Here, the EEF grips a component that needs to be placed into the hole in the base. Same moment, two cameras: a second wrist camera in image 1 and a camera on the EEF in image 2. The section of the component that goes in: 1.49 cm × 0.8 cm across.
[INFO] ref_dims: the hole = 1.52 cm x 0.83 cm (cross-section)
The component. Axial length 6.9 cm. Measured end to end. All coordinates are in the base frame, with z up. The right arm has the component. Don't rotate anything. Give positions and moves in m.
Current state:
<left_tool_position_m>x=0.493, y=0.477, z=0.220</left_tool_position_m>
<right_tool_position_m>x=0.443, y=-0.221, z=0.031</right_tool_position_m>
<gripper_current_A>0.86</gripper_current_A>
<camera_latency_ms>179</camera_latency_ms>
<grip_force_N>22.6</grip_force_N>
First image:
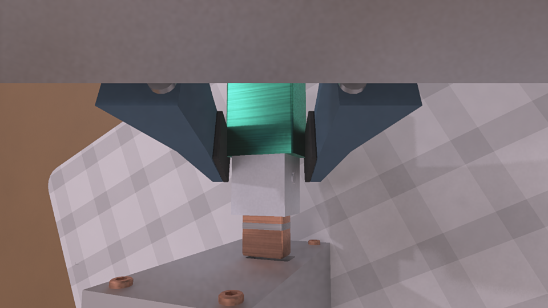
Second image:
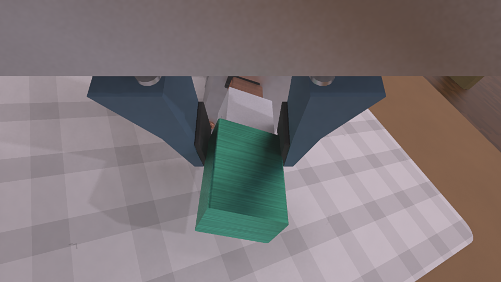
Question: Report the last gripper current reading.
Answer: 0.86 A
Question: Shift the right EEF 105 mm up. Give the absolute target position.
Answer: x=0.443, y=-0.221, z=0.136
